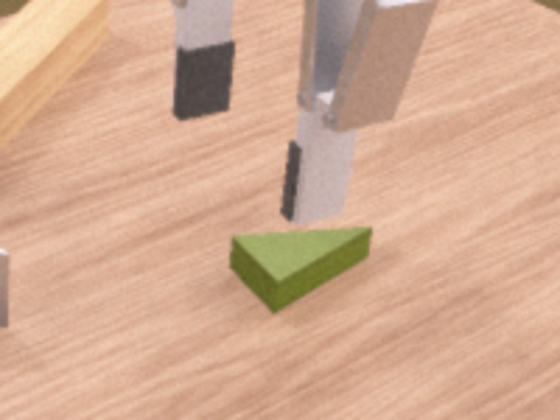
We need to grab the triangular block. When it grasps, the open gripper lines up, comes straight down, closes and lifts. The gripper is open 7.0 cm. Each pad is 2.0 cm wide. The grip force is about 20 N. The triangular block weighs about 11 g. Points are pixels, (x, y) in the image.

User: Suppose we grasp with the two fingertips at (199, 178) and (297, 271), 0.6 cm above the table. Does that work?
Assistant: No.
